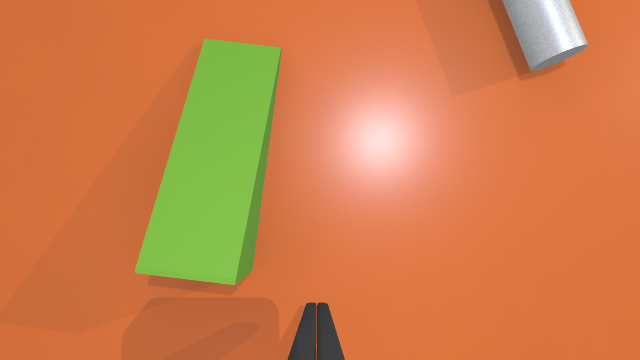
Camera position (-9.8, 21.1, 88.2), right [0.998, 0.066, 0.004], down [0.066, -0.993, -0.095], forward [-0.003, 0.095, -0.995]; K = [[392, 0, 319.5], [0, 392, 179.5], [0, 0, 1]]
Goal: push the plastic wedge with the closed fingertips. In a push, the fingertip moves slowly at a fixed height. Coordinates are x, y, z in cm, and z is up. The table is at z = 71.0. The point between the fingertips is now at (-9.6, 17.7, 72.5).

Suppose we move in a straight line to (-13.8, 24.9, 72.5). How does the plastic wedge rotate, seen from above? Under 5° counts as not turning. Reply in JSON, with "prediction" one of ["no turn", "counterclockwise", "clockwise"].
{"prediction": "counterclockwise"}

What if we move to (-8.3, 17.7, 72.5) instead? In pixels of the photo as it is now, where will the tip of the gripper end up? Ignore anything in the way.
(351, 308)
